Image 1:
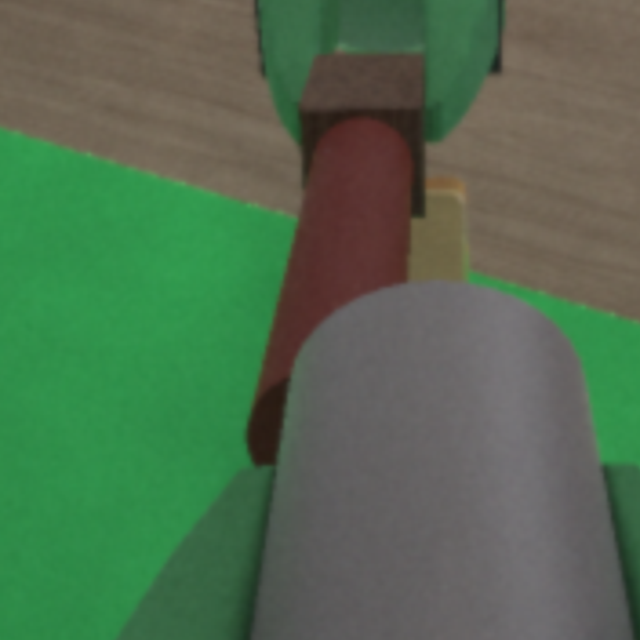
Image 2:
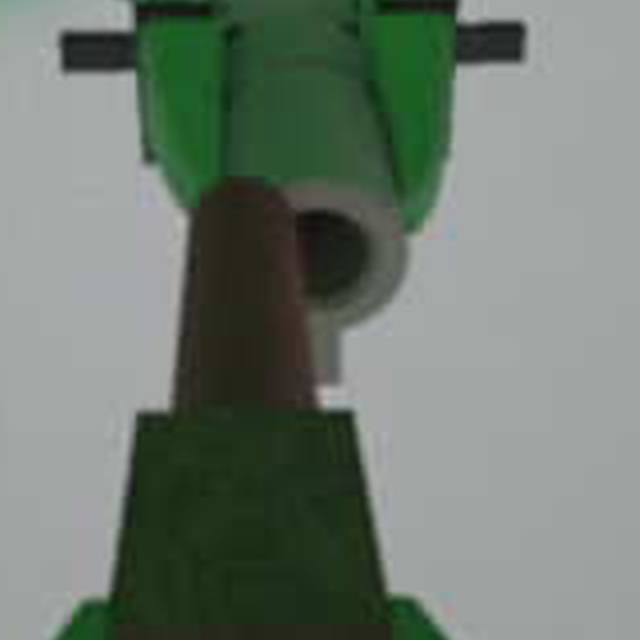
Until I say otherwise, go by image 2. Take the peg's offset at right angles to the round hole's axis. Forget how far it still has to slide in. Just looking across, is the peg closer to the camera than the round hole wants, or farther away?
closer
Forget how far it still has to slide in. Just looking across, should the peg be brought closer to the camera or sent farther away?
farther away
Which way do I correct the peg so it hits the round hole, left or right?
right
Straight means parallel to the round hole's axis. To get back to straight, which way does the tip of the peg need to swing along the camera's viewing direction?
Toward the camera
